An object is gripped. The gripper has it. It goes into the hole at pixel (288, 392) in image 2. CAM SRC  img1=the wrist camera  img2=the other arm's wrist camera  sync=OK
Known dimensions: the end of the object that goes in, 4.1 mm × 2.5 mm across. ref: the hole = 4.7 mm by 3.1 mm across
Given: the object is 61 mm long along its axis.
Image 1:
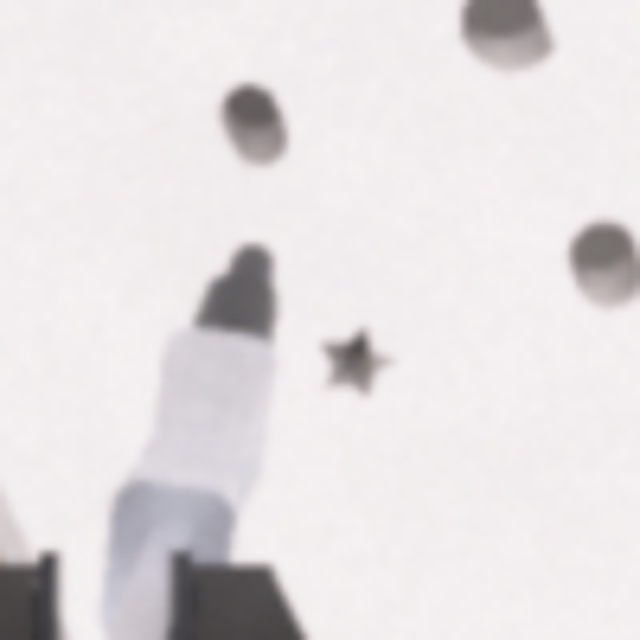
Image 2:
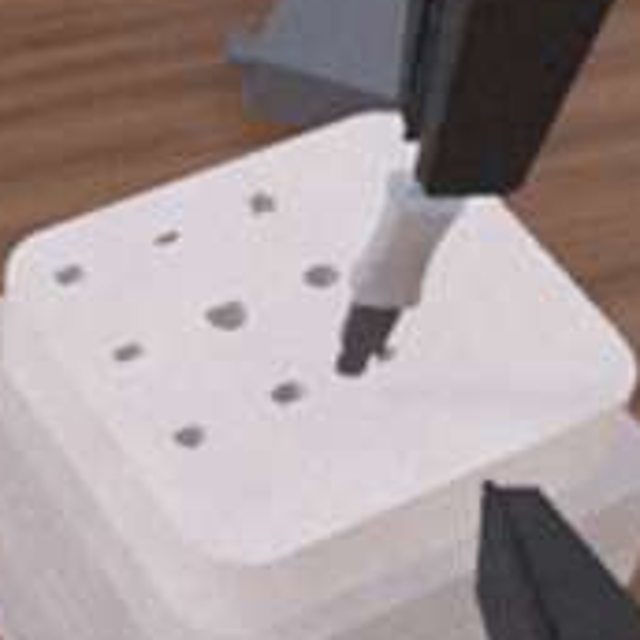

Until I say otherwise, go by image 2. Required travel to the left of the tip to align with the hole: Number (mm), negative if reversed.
6.8
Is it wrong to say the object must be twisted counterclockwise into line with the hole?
No
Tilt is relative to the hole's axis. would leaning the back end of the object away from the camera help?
yes
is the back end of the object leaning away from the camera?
no
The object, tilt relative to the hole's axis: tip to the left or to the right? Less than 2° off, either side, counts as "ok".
left
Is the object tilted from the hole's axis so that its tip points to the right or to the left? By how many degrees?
left, 5.6°
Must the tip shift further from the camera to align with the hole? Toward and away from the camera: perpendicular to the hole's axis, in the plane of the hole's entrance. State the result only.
no
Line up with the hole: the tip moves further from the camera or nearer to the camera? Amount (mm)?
nearer, 2.3 mm
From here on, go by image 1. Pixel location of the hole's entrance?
[255, 124]
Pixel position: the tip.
[251, 277]
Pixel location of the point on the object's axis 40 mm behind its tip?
[156, 606]
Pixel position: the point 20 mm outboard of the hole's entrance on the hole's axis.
[268, 240]
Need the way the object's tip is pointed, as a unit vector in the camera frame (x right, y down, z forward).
[0.14, -0.47, 0.87]
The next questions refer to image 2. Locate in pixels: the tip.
[349, 368]
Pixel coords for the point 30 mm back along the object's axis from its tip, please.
[412, 225]
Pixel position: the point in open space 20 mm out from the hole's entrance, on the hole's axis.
[311, 285]
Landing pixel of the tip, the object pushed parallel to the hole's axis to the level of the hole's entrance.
[343, 391]
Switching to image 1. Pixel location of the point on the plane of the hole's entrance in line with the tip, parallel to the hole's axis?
[249, 252]
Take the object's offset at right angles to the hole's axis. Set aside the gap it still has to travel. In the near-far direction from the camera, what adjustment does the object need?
Move it nearer the camera.
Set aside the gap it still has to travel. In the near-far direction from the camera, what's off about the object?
It's too far from the camera.
